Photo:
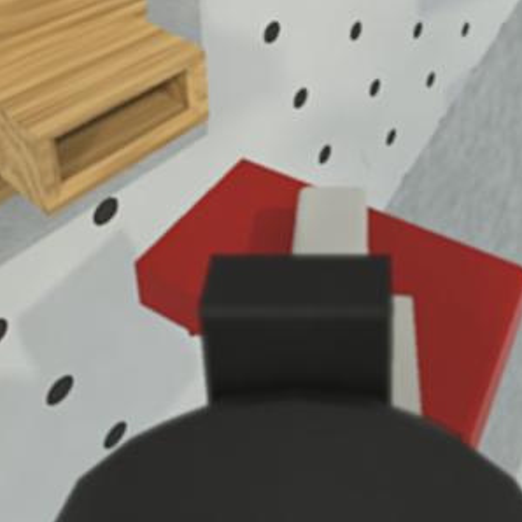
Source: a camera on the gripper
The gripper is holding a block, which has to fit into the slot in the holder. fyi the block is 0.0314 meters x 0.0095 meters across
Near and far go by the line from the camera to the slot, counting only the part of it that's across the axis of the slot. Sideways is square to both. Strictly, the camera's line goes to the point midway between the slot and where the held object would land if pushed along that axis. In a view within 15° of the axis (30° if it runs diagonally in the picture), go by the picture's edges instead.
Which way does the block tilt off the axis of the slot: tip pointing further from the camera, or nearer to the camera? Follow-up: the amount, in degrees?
Nearer, 5 degrees

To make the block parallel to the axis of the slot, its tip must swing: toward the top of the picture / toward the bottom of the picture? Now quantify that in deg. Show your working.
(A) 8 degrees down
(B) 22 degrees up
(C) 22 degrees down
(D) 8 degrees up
Tip at (192, 222)
50 mm back along its center line: (423, 329)
If it were straight, that would be at (398, 371)
The difference has a component of 49.0 px toward the top of the picture
At about 7.02 px/mm, that's 49.0 / 7.02 = 7.0 mm
Its tail end leans asin(7.0 / 50) = 8° that way, so its tip points toward the bottom of the picture
Answer: D
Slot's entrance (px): (133, 126)
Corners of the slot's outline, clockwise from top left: (59, 142), (192, 72), (194, 112), (66, 188)
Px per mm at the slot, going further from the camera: 3.2
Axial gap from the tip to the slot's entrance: 22.9 mm
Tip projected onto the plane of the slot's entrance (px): (124, 174)
